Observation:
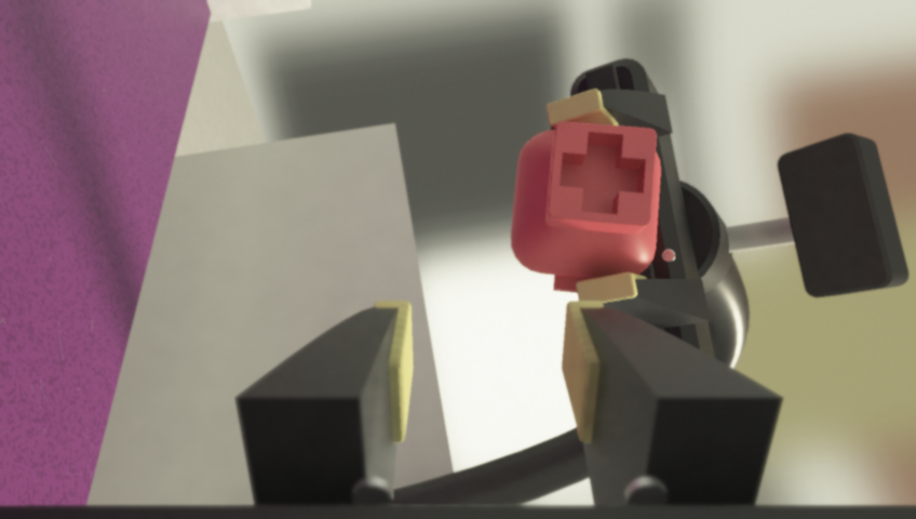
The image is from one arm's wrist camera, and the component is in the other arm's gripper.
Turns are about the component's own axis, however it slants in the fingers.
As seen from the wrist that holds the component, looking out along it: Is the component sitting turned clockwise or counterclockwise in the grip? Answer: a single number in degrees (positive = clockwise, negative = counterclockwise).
-14

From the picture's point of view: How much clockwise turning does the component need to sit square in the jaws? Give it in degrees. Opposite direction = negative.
-14

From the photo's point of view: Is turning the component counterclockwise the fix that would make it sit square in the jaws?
yes

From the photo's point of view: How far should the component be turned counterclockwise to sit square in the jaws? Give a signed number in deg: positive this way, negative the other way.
+14
